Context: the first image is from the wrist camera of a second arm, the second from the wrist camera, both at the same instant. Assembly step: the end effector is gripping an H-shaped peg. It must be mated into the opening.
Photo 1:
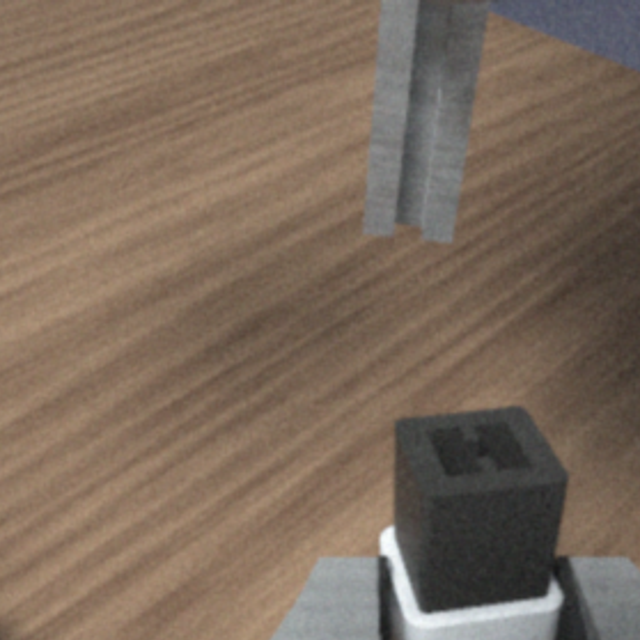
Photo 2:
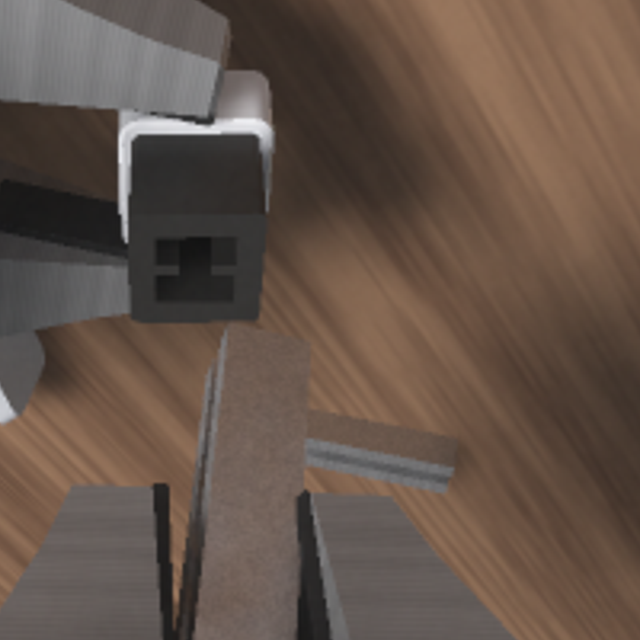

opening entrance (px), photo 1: (477, 448)
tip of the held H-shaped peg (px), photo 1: (408, 219)
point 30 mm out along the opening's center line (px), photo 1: (505, 119)
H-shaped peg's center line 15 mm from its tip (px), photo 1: (431, 21)
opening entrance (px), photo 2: (195, 270)
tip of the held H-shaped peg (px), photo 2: (257, 359)
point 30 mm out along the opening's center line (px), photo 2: (197, 476)
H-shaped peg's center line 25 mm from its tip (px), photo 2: (236, 591)
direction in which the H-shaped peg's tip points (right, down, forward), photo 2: [0.15, -0.79, 0.59]
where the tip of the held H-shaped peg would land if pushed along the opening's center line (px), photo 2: (248, 221)
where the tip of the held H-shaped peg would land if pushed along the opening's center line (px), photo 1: (405, 427)
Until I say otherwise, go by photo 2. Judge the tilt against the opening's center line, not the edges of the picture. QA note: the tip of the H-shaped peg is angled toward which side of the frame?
Right
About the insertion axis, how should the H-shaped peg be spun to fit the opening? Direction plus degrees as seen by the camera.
CCW 13.9°
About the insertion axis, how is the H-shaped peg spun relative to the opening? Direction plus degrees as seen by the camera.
CW 13.9°
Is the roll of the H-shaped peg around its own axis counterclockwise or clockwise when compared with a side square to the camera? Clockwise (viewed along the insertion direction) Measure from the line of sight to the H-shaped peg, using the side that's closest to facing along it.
clockwise
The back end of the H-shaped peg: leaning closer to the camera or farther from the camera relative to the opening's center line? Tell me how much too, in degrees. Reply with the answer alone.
farther, 4.2 deg
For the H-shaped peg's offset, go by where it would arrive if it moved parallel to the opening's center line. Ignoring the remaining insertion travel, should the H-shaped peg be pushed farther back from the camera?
Yes.
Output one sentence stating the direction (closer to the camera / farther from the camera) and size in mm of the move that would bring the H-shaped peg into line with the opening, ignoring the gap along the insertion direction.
Move it 5.9 mm farther from the camera.
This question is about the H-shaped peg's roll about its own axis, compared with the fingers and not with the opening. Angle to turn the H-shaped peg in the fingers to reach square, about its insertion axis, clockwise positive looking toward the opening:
-8.9°
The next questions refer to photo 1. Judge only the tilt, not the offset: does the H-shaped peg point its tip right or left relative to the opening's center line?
left
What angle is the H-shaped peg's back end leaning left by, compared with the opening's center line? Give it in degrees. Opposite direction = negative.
-6.0
